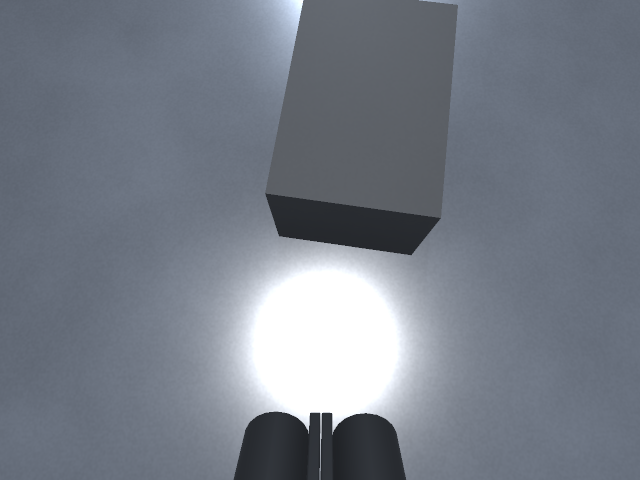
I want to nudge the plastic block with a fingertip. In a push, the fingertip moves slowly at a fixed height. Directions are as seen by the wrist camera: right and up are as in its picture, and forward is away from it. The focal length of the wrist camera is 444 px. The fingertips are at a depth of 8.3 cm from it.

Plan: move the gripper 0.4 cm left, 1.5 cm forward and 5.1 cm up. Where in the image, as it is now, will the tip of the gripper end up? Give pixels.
(301, 182)

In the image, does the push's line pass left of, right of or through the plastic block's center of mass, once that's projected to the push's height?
Left of it

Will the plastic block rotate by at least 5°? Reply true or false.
true
